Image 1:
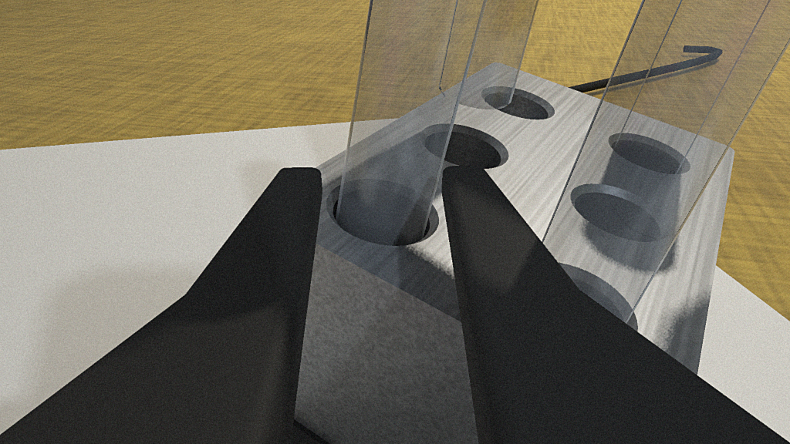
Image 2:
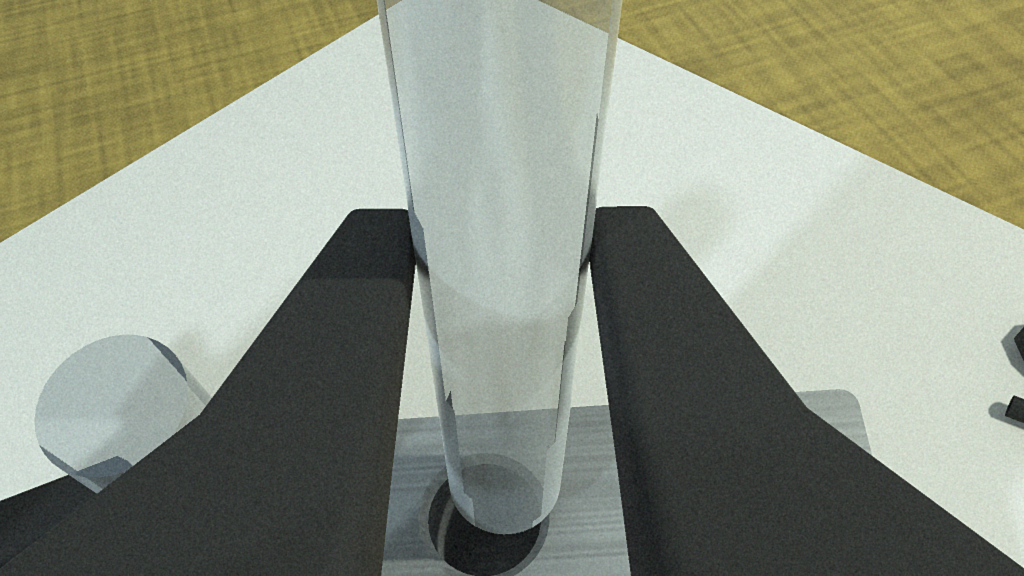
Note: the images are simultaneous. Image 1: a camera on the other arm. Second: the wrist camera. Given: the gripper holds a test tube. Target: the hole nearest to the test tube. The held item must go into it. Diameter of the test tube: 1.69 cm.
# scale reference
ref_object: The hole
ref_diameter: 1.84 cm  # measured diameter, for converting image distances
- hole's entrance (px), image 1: (464, 144)
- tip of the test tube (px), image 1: (473, 97)
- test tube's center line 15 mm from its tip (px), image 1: (489, 31)
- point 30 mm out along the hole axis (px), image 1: (501, 16)
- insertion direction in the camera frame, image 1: [-0.18, 0.81, 0.56]
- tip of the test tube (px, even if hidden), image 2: (504, 481)
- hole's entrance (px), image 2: (483, 516)
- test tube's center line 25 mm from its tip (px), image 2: (504, 412)
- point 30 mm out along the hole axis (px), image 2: (466, 455)
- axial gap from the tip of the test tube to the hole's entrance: 10.1 mm
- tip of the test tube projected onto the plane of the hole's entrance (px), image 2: (508, 500)
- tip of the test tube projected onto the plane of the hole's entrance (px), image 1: (462, 135)
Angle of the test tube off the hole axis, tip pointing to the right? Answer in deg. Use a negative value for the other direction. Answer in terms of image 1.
+2
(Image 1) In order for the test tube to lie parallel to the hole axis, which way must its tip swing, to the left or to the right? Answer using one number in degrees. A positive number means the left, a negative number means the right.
+2
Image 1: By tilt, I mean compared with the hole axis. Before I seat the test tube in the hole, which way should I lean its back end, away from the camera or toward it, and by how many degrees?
Toward the camera, by 4 degrees.
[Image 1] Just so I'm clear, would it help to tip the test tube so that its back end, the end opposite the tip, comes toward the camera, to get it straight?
Yes
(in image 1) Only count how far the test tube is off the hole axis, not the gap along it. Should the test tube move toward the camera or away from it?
toward
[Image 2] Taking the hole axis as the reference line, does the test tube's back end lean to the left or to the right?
right
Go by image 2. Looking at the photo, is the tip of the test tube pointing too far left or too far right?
It's pointing too far left.
